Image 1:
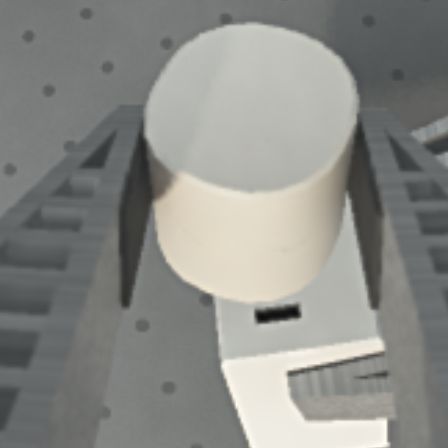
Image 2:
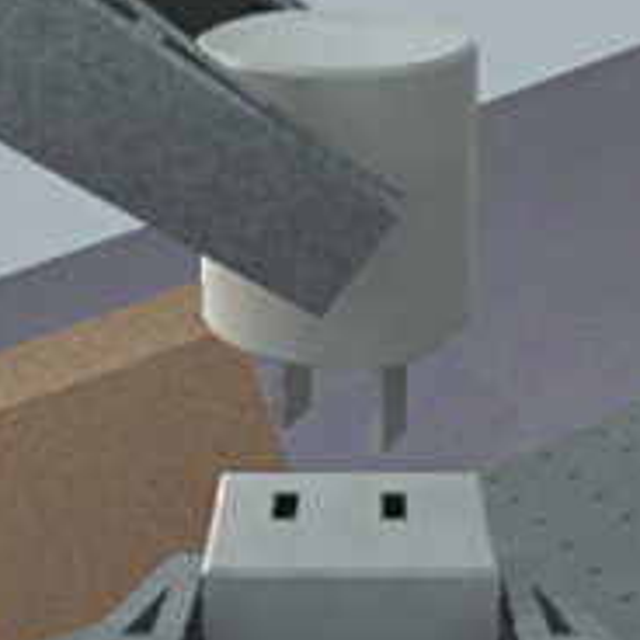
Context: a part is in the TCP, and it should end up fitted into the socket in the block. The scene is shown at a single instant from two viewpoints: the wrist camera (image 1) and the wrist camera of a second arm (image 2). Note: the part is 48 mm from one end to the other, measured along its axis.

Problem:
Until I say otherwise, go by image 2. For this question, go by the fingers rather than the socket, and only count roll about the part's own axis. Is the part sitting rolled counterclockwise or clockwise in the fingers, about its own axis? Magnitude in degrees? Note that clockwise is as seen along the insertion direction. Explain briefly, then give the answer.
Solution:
Across its tip, its midline runs from (287, 418) to (394, 444)
Square in the fingers, that would run from (280, 428) to (400, 434)
So it's rolled about 21° clockwise
Answer: Clockwise, 21 degrees

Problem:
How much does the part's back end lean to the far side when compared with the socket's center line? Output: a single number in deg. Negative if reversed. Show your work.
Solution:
Tip at (340, 431)
30 mm back along its center line: (337, 191)
If it were straight, that would be at (339, 183)
The difference has a component of 6.6 px to the near side
At about 1.96 px/mm, that's 6.6 / 1.96 = 3.4 mm
Its back end leans asin(3.4 / 30) = 7° that way, so its tip points to the far side
Answer: -7

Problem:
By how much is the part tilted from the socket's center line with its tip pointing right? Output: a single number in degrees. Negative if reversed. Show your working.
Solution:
Tip at (340, 431)
30 mm back along its center line: (337, 191)
If it were straight, that would be at (339, 183)
The difference has a component of 2.3 px left
At about 9.0 px/mm, that's 2.3 / 9.0 = 0.3 mm
Its back end leans asin(0.3 / 30) = 1° that way, so its tip points right
Answer: 1

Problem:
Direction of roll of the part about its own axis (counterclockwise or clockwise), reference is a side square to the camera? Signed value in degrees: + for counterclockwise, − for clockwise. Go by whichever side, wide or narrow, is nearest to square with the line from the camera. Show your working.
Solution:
Across its tip, its midline runs from (287, 418) to (394, 444)
Square to the camera, that would run from (279, 432) to (400, 430)
So it's rolled about 28° clockwise
Answer: -28

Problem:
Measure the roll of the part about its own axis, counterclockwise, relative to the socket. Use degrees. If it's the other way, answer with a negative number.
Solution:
-28

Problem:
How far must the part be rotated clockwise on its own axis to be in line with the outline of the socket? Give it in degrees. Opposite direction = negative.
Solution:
-28

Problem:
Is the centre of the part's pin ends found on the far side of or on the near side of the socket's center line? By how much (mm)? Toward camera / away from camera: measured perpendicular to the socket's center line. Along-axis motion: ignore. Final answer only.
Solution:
Far side, 3.1 mm

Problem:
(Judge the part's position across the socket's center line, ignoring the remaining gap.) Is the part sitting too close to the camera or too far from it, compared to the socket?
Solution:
Too far

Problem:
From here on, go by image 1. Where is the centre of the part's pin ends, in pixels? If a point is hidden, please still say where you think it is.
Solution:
(250, 263)

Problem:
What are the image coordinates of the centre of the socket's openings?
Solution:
(273, 282)

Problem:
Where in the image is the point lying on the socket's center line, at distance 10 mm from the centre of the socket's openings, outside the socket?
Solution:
(267, 256)

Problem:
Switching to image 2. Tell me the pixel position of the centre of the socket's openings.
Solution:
(339, 506)

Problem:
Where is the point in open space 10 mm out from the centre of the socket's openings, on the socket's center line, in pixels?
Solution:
(339, 428)

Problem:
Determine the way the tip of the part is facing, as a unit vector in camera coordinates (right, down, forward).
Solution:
[0.01, 0.97, 0.24]

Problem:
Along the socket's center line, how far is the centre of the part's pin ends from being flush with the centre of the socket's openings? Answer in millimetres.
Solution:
8.3 mm

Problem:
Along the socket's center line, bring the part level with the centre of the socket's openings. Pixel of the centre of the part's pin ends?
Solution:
(340, 495)

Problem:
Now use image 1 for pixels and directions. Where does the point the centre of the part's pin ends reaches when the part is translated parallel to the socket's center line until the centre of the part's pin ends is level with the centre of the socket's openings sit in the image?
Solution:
(255, 284)
